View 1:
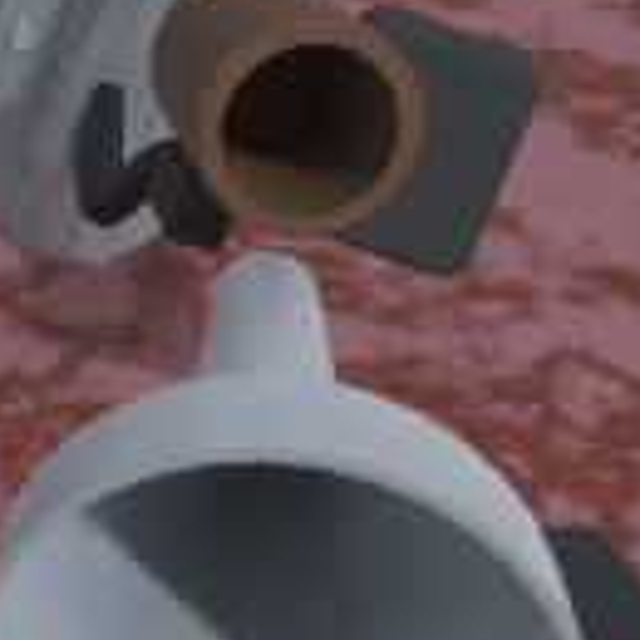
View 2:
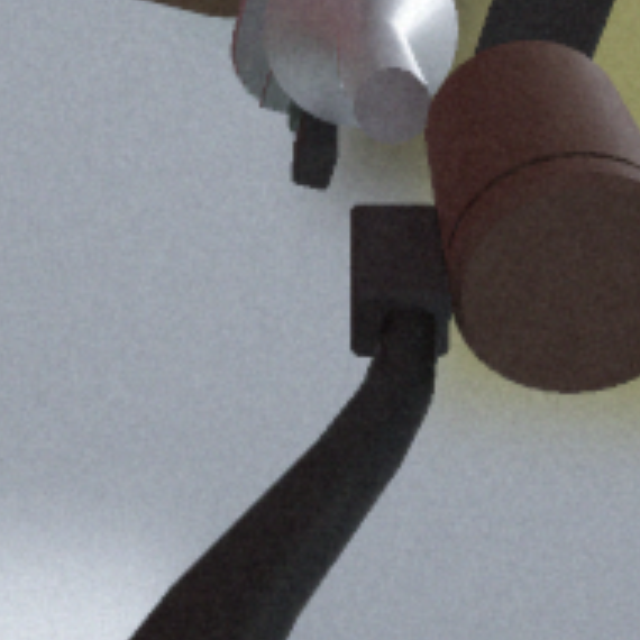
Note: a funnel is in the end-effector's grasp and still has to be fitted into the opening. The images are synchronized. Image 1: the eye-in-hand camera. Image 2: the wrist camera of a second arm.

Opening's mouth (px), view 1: [309, 131]
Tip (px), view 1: [265, 298]
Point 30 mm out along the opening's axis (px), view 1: [397, 226]
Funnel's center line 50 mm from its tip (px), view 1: [265, 556]
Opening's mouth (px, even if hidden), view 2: [524, 131]
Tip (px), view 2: [392, 106]
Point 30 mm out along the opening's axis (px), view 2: [491, 38]
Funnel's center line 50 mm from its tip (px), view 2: [365, 41]
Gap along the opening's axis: 11.6 mm
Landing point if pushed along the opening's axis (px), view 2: [396, 147]
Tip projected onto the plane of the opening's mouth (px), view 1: [241, 258]

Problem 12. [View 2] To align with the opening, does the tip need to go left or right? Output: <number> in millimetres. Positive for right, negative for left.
15.3

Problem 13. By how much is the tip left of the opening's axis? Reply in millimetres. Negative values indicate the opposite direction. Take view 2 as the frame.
15.3

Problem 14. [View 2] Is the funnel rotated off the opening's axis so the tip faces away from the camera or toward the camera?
Toward

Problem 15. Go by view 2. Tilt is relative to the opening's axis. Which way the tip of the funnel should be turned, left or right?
It should be turned to the left.
